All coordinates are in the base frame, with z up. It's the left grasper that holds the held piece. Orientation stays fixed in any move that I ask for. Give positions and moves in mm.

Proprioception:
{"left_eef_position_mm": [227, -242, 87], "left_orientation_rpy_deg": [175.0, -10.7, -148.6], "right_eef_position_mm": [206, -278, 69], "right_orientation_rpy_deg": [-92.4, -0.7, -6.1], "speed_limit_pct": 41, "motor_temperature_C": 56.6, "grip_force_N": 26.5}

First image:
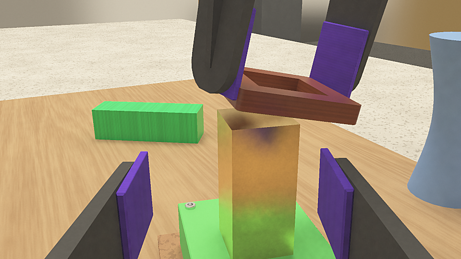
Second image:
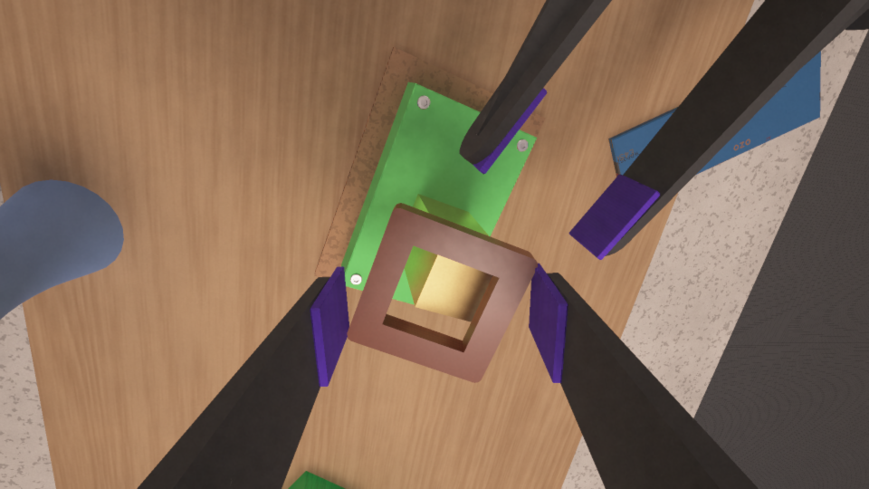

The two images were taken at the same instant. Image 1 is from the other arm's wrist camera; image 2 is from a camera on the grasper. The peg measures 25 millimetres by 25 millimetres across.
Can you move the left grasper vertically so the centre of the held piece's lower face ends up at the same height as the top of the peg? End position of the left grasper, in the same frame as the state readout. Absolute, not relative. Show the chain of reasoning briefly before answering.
Now at [227, -242, 87]
Move by [0, 0, -5]
x: 227 + 0 = 227
y: -242 + 0 = -242
z: 87 - 5 = 82
Final answer: [227, -242, 82]
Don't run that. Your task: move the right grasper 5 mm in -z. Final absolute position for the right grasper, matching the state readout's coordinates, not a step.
[206, -278, 64]
